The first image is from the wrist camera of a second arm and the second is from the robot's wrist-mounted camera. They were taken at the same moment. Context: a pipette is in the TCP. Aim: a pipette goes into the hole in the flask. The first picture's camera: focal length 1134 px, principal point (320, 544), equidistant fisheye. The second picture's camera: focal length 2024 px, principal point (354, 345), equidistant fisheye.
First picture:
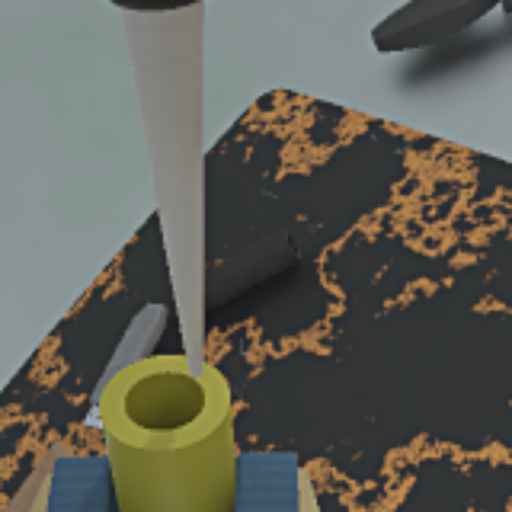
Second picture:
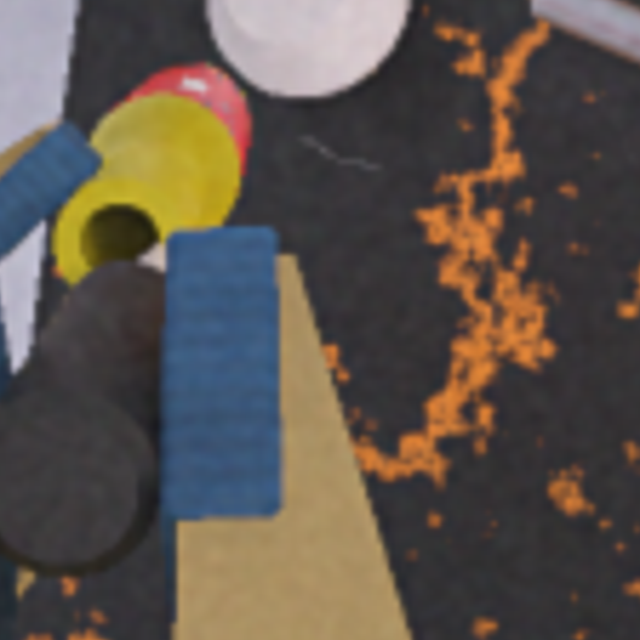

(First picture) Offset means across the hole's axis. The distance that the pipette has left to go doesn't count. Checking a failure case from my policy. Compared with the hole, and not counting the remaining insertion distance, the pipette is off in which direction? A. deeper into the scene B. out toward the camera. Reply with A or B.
A

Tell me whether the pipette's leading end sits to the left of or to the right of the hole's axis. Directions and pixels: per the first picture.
Right

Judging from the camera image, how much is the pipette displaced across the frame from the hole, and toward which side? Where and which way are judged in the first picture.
3 mm toward the right
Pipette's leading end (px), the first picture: (196, 373)
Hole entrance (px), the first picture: (164, 400)
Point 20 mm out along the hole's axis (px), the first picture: (140, 211)
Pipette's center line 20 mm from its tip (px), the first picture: (177, 181)
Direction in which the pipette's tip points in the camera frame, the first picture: [-0.01, 0.60, 0.80]
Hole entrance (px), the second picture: (120, 243)
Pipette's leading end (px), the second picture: (160, 250)
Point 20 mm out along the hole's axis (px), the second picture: (99, 279)
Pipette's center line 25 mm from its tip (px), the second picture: (139, 299)
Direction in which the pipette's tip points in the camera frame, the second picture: [-0.04, -0.19, 0.98]
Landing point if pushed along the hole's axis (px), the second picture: (161, 249)
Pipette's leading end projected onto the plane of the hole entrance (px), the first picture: (197, 381)
